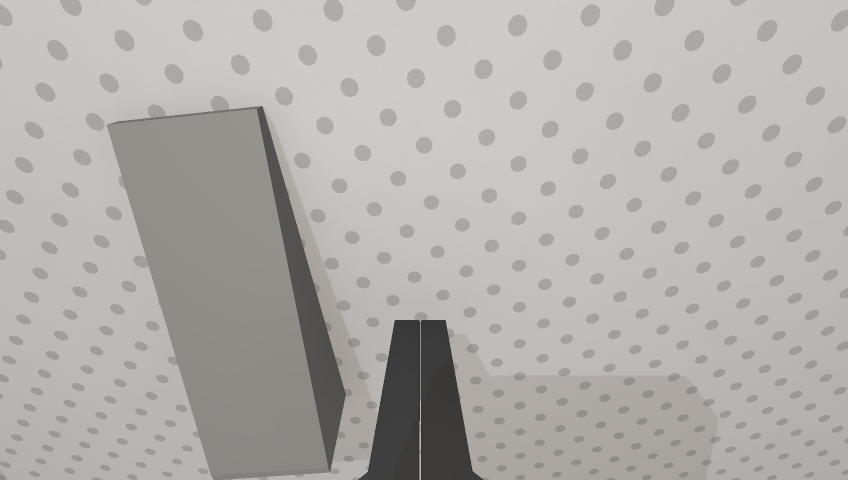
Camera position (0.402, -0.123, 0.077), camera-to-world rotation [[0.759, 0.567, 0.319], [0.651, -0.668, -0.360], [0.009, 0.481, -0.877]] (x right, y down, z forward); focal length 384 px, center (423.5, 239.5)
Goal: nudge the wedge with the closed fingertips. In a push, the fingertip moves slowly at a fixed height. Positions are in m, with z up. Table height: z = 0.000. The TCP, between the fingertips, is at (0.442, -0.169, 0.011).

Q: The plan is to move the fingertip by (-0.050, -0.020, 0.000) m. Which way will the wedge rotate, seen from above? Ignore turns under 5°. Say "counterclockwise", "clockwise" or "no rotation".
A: counterclockwise

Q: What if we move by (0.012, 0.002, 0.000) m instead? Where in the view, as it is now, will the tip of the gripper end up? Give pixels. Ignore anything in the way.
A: (465, 358)

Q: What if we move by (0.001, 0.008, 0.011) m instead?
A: (447, 357)

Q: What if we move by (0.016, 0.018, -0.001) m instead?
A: (526, 321)
